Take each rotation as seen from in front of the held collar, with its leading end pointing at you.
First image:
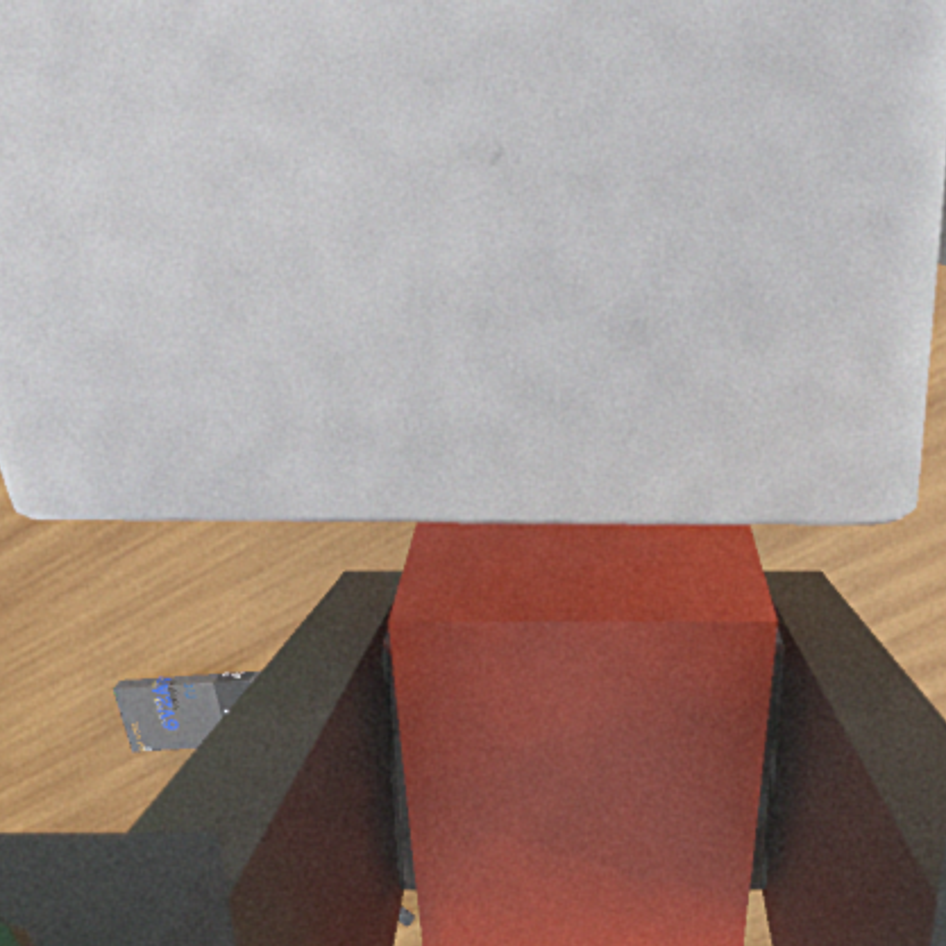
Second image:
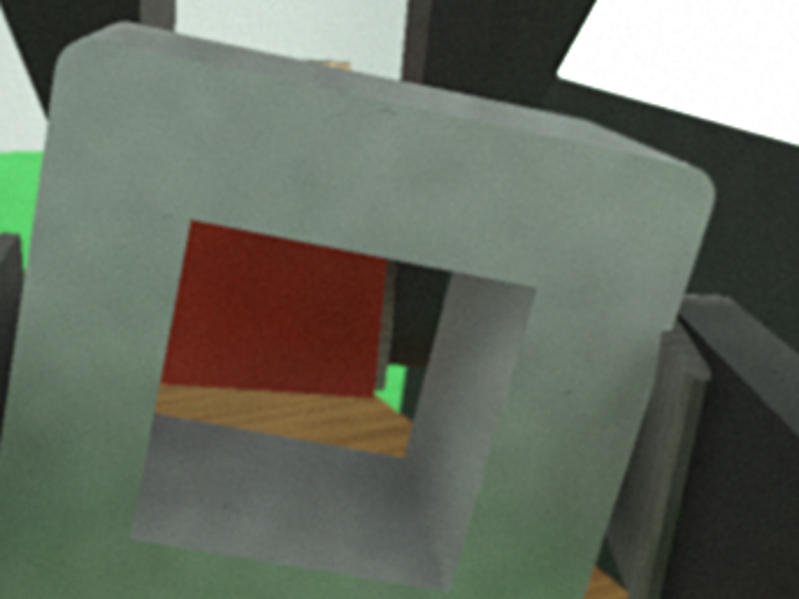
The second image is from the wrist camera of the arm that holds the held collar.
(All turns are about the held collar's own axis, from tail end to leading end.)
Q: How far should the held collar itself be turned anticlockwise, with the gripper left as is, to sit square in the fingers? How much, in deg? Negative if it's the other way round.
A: -10
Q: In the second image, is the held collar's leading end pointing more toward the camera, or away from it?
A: away
